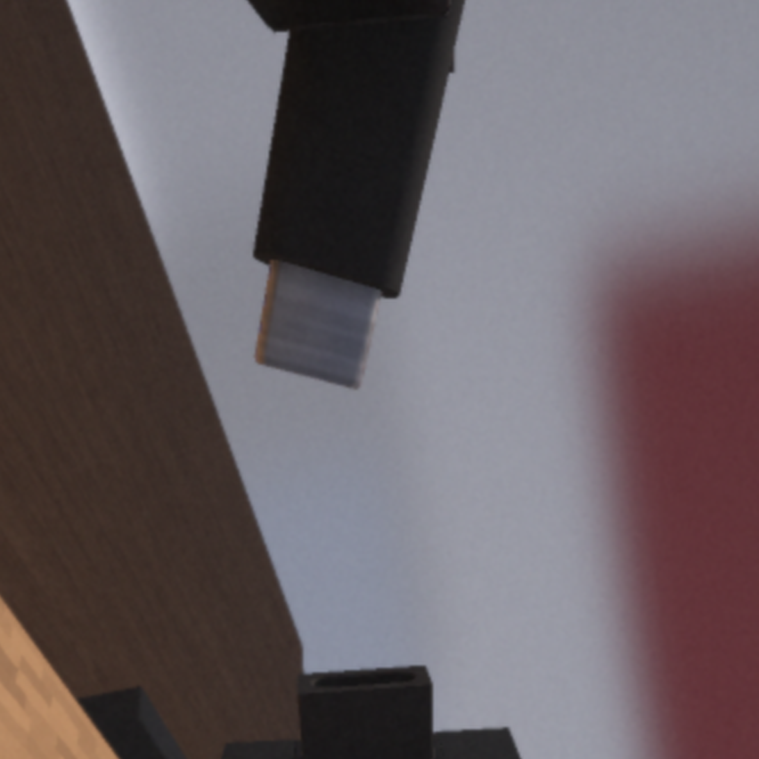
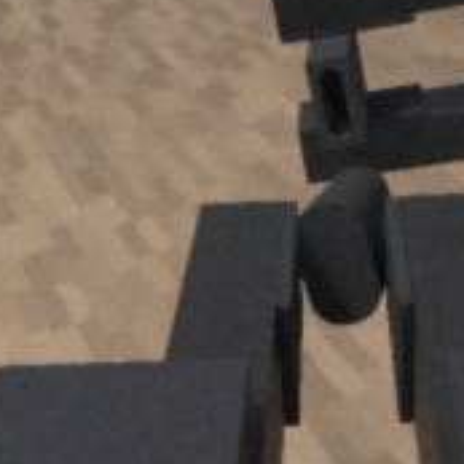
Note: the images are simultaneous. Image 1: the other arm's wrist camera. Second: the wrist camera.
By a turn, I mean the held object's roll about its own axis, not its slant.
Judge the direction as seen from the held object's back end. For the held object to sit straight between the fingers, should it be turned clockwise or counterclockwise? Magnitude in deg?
13° clockwise
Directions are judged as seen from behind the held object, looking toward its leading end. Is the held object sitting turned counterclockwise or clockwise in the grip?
Counterclockwise
